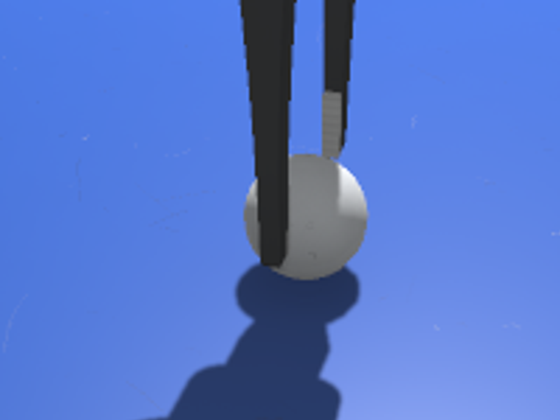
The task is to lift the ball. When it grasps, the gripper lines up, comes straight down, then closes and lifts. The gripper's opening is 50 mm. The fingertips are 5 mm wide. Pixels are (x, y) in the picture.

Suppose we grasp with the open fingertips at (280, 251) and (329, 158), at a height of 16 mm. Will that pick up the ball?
Yes
